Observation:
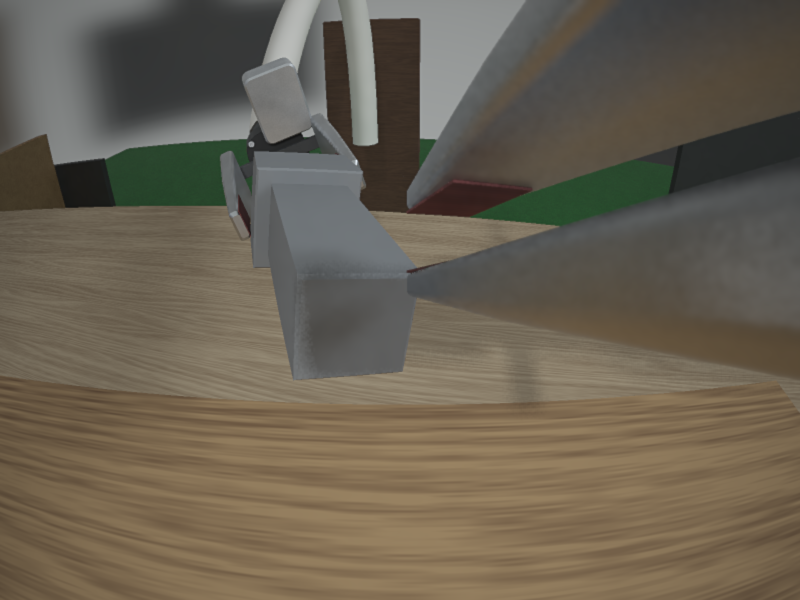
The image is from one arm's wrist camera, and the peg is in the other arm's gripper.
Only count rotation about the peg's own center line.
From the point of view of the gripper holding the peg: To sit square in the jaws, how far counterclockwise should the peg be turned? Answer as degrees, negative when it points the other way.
-26
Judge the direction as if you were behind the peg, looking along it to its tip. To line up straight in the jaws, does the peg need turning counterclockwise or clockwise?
clockwise
